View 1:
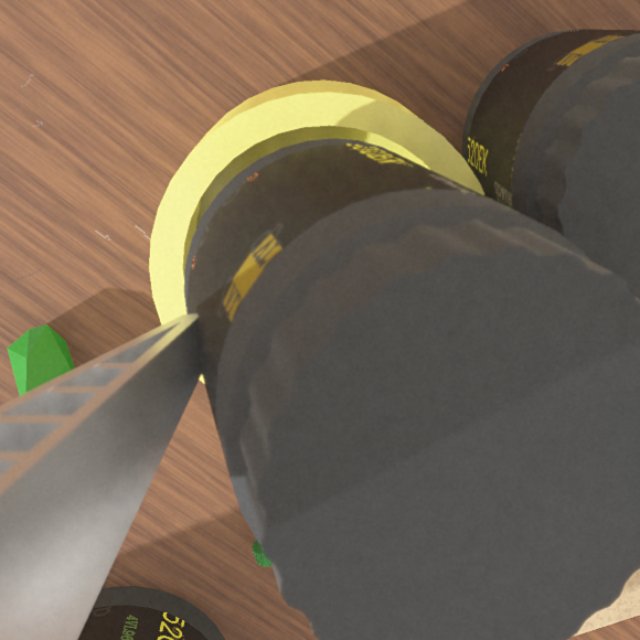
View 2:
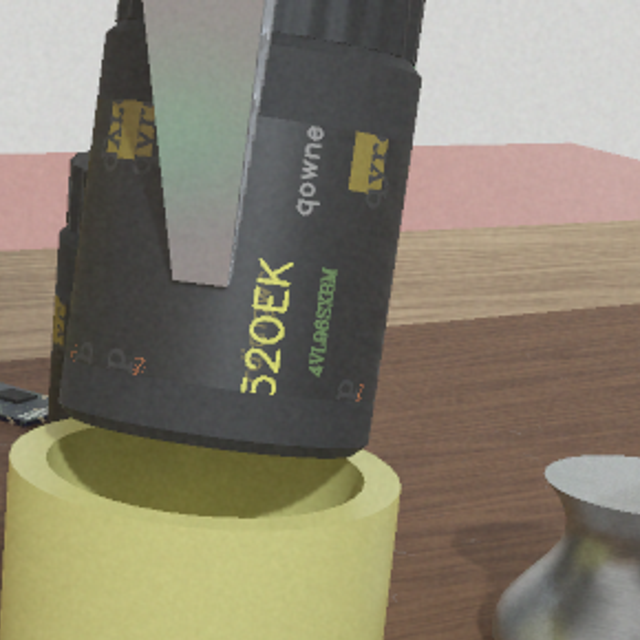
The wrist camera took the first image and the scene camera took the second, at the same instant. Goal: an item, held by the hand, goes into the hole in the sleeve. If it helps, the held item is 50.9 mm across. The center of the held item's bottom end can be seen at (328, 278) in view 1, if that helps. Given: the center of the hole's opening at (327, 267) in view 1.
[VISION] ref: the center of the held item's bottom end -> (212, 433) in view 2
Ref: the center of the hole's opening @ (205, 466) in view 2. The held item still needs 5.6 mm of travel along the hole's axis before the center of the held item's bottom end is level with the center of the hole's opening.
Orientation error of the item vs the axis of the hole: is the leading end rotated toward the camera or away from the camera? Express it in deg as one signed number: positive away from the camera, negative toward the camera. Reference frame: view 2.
-10.7
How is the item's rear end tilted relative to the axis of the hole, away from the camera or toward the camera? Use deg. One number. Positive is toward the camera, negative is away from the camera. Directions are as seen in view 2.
-10.7
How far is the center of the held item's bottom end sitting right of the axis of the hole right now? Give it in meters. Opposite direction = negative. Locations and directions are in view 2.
0.0006
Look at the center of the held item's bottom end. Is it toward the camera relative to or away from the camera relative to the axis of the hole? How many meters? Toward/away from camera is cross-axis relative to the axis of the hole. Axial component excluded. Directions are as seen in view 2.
Toward, 0.0001 m
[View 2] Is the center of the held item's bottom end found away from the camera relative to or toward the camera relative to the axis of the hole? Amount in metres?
Toward, 0.0001 m
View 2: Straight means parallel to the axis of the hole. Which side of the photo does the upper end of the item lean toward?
The right.
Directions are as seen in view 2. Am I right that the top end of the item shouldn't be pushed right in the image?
Yes
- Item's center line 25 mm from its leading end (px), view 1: (365, 322)
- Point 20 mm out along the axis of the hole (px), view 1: (331, 298)
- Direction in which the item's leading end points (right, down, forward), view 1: [-0.31, -0.23, 0.92]
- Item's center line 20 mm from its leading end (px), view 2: (228, 311)
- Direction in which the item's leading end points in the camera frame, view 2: [-0.14, 0.98, 0.14]
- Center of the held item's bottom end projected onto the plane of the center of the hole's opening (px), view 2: (209, 466)
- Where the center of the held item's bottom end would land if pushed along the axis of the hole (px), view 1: (327, 270)
